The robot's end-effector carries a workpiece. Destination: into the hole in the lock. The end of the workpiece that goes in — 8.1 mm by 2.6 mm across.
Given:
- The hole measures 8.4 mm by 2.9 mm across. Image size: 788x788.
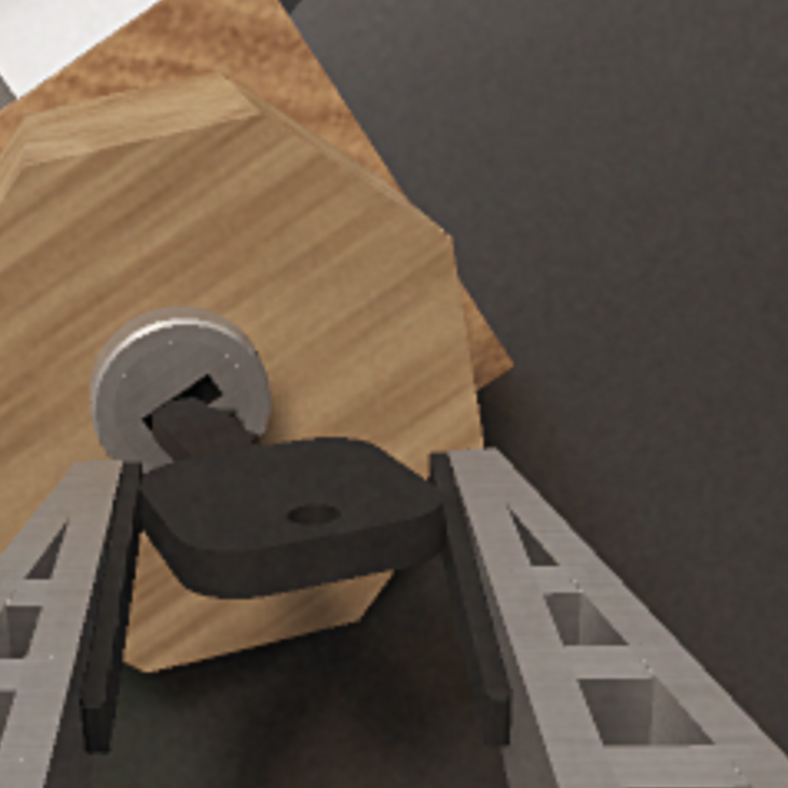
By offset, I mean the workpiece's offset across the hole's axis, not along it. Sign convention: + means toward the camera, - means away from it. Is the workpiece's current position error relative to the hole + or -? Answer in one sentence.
The error is +.

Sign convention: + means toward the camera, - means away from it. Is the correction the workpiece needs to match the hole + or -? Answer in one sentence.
The correction is -.

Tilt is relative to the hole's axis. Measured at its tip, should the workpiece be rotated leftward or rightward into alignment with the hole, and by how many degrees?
Rightward, 11°

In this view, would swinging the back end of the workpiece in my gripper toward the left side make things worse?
No

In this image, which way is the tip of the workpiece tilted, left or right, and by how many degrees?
Left, 11 degrees

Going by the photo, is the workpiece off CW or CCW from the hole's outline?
It's off 30° CW.

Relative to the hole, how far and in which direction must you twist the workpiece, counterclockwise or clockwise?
Twist it 30° counterclockwise.

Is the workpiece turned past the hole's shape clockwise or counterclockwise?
clockwise

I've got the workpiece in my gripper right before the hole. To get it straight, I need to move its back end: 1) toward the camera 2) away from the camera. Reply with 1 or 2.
2

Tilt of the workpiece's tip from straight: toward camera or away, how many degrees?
Away, 4°

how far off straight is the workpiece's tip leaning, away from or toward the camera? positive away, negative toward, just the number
+4°
